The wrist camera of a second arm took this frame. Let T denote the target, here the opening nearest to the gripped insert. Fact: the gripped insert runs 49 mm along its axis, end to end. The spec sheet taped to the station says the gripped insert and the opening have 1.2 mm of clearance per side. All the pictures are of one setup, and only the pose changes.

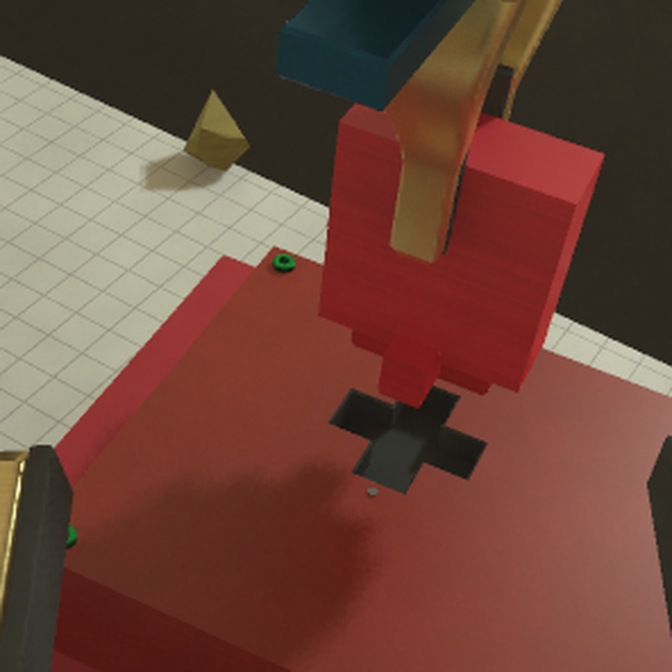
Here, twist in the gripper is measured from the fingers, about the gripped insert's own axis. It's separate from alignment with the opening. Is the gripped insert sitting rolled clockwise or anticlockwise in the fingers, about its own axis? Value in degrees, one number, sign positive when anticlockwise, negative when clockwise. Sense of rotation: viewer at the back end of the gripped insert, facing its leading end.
0.0

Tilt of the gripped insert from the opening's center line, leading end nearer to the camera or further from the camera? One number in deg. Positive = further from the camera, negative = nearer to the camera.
0.0

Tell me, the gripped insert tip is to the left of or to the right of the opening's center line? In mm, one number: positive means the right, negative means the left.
0

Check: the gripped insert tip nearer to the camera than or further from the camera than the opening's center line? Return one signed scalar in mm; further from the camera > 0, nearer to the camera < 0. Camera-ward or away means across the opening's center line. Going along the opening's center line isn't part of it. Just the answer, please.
0

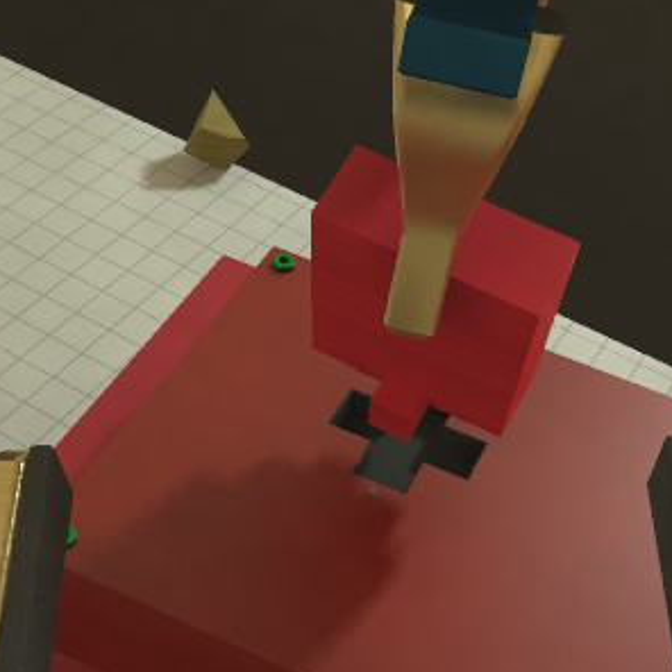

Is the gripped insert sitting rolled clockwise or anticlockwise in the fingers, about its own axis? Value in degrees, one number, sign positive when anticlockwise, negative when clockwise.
-16.1

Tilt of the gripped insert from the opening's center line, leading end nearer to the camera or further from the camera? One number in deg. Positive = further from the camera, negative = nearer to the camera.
16.2

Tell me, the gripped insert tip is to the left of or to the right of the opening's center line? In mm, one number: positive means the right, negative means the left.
0

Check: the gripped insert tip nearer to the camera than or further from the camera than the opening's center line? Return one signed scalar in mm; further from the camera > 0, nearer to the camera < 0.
0

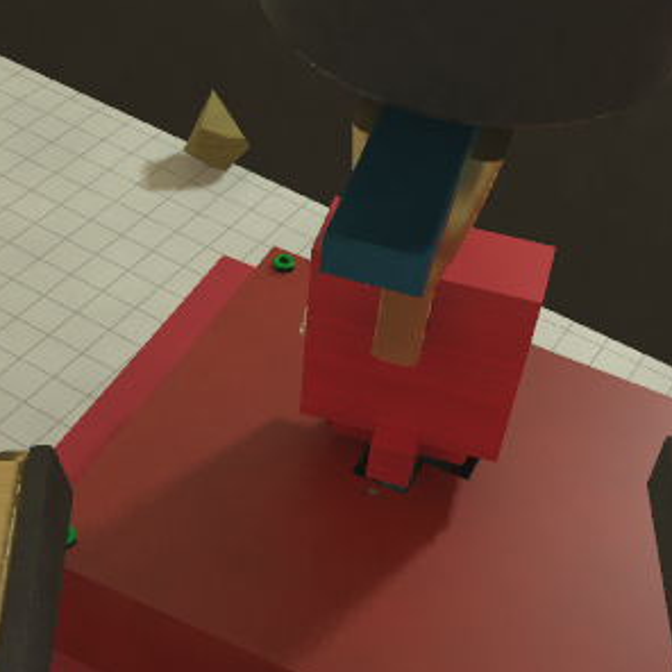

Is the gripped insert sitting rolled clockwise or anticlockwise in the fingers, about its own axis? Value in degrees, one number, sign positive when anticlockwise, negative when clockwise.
0.0

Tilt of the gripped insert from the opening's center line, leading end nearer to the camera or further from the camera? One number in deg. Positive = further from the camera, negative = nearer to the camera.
0.7

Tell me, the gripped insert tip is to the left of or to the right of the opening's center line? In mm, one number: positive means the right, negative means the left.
-1

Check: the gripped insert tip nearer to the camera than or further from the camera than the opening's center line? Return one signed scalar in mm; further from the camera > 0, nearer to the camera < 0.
-2

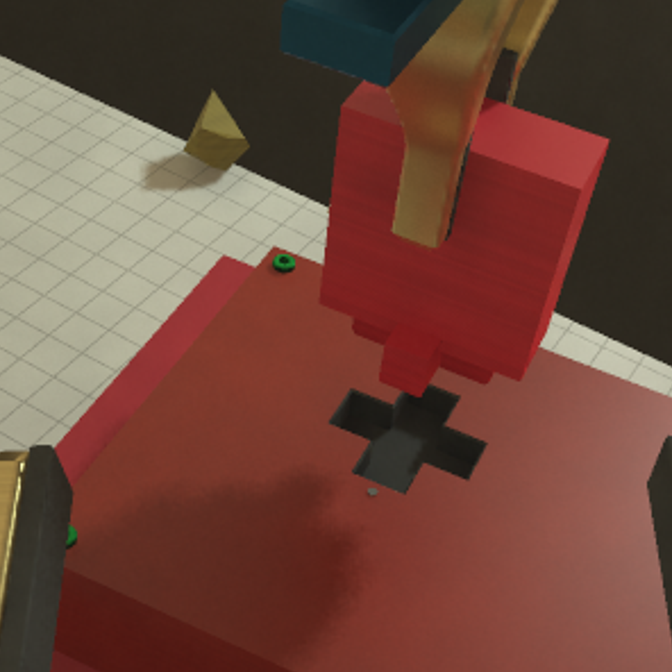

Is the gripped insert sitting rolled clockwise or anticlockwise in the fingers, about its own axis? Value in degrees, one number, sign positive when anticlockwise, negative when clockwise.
0.0

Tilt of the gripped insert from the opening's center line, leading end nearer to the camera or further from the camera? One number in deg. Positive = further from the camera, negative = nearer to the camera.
0.0

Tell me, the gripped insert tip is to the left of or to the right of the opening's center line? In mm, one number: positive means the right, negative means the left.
0

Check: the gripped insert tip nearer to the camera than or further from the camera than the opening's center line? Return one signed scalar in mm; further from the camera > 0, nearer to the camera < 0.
0
